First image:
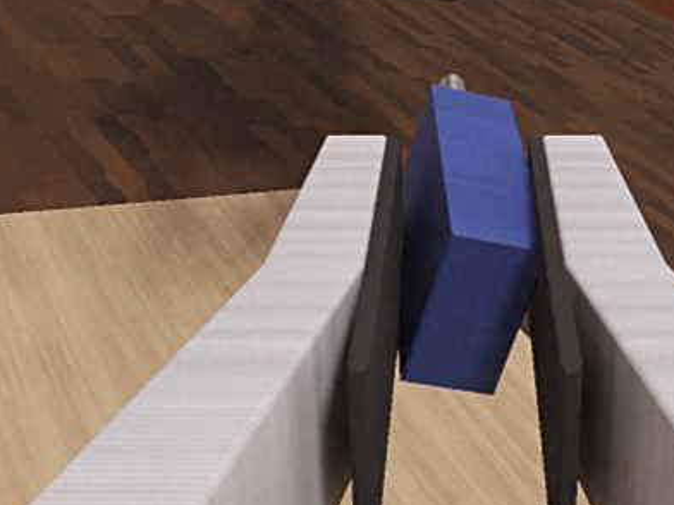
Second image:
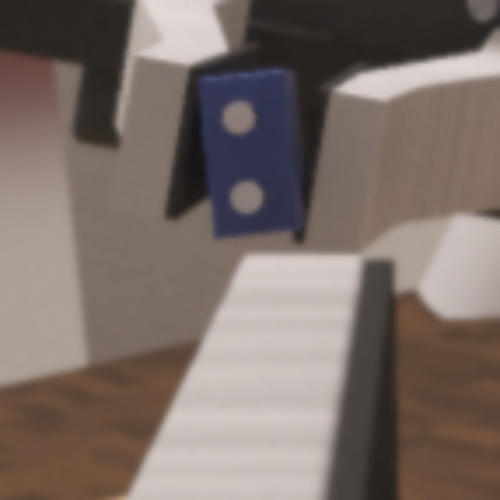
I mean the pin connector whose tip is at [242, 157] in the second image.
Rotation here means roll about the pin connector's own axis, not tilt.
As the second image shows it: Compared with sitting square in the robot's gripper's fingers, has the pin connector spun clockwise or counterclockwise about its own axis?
Counterclockwise
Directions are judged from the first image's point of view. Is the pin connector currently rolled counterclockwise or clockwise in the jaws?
Clockwise
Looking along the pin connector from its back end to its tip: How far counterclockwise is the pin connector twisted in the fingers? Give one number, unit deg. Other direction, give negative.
-16
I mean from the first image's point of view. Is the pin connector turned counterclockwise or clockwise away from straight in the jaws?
Clockwise
